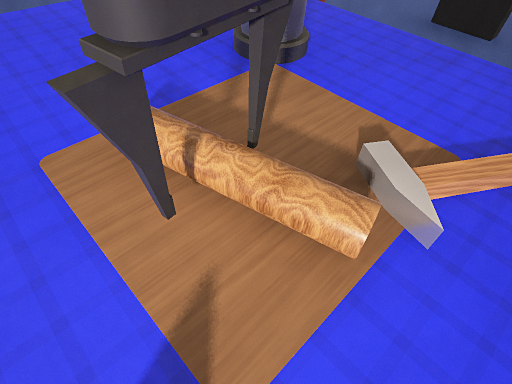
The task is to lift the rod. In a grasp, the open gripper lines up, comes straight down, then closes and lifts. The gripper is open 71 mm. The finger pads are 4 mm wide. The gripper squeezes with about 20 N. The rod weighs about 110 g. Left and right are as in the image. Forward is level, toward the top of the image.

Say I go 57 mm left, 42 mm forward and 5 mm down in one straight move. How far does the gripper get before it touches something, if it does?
All the way
